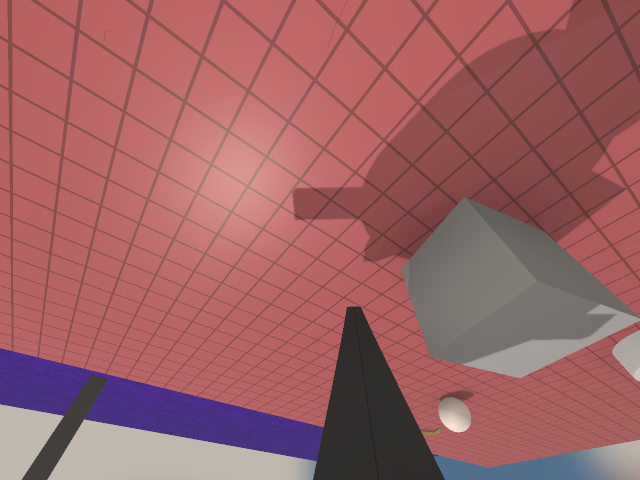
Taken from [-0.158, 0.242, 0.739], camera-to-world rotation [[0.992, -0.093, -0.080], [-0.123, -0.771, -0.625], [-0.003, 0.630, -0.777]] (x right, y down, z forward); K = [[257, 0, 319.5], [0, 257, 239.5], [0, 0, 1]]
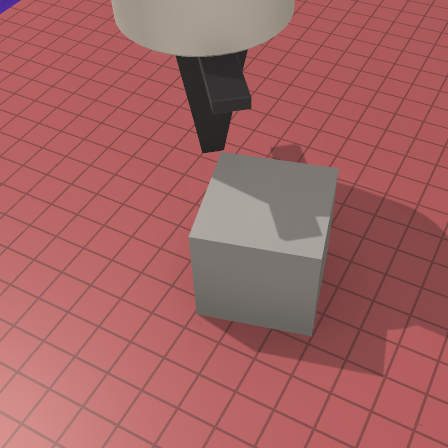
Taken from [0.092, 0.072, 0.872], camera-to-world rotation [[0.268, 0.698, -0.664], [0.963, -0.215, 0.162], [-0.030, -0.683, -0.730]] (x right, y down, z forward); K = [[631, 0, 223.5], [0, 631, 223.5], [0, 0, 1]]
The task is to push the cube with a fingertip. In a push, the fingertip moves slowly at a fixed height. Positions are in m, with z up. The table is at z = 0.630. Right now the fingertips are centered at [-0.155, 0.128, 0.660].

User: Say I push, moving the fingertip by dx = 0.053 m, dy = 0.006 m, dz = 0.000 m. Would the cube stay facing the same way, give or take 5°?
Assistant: No.

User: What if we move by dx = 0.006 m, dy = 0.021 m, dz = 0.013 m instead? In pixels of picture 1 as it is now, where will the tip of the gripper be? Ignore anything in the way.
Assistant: [367, 306]

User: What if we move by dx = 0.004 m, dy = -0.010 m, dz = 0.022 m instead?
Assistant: [367, 364]

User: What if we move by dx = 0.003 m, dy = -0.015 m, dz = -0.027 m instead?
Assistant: [354, 289]

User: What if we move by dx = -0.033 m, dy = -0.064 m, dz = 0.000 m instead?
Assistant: [308, 371]

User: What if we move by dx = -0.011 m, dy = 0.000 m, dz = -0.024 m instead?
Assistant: [329, 279]

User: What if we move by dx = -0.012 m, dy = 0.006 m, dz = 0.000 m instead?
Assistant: [328, 306]
